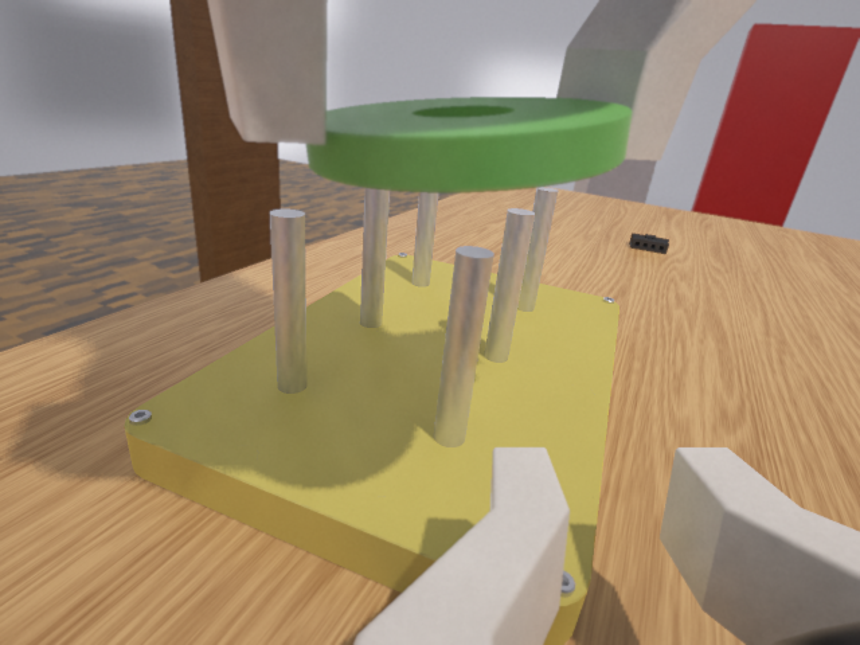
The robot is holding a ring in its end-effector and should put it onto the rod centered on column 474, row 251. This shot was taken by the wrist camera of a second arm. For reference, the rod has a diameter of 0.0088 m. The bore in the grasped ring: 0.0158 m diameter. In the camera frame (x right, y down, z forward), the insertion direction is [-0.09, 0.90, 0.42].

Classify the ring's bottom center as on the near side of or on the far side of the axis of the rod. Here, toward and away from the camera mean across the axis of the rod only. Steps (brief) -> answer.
Bottom at (463, 153), rod at (474, 251)
Gap along the axis ≈ 24.0 mm
Pushed straight on, it lands at (447, 292)
Its miss has a component of 42.9 px to the near side
Scale that way ≈ 1.6 px/mm
Offset = 42.9 / 1.6 = 26.8 mm
Answer: near side
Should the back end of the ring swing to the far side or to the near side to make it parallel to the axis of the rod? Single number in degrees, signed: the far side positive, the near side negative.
4
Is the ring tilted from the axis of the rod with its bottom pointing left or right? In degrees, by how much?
right, 7°
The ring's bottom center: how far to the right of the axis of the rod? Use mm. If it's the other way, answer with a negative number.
-4.5
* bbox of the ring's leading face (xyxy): [309, 131, 624, 193]
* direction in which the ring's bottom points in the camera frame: [0.03, 0.88, 0.48]
